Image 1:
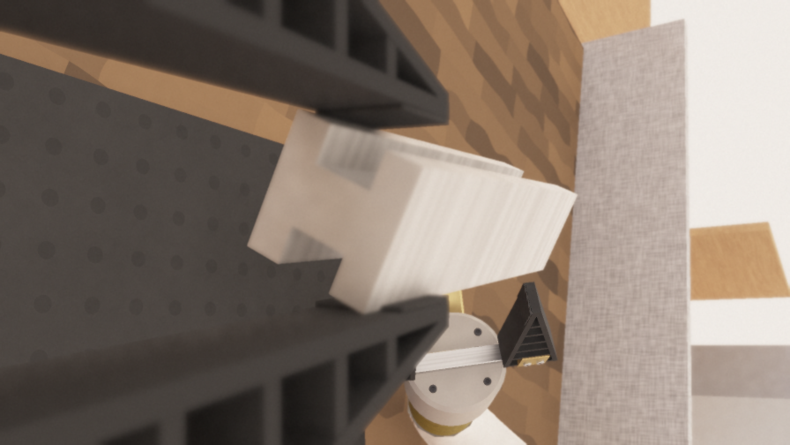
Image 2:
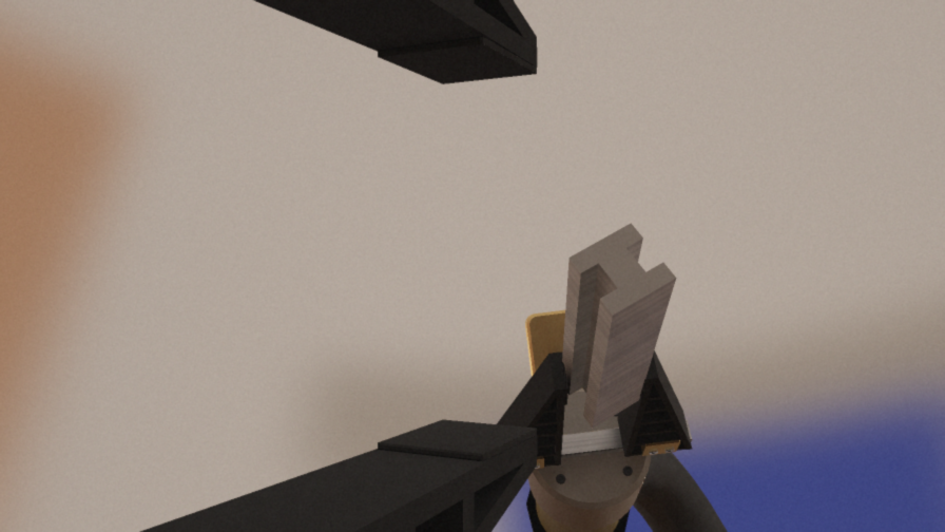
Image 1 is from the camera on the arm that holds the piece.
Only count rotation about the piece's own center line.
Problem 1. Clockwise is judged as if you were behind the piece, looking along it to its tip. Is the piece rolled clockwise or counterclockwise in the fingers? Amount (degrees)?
Clockwise, 24.6 degrees
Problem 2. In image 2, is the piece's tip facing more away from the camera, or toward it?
Toward
